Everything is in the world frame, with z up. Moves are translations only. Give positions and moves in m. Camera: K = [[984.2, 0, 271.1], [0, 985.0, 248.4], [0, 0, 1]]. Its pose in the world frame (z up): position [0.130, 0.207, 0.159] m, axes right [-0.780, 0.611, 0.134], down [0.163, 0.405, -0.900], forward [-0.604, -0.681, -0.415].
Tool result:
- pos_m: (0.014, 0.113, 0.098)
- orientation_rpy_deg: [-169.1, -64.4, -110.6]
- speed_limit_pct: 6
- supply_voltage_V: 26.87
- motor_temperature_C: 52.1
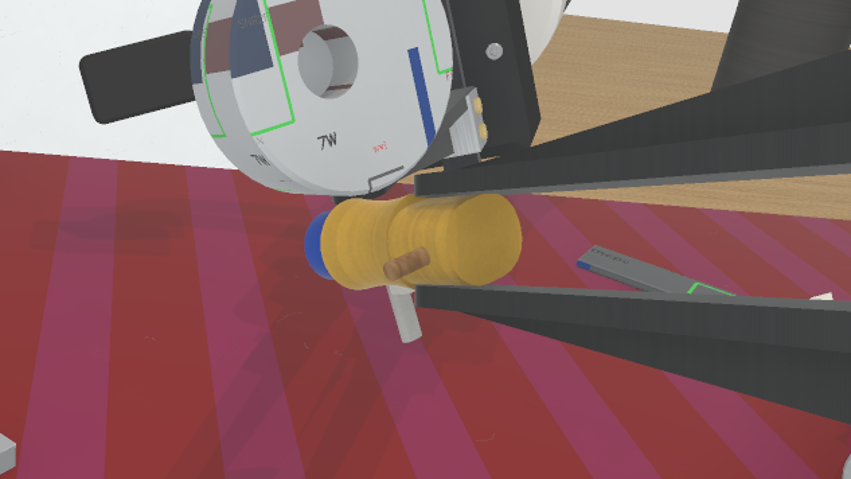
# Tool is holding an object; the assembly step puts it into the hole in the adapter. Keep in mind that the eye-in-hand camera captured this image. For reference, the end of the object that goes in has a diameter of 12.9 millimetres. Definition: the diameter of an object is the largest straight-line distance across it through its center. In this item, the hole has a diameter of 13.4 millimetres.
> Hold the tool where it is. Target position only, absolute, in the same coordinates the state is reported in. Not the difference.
(0.014, 0.113, 0.098)
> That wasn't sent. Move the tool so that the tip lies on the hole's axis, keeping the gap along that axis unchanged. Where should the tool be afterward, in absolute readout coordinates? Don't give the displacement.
(0.011, 0.101, 0.129)
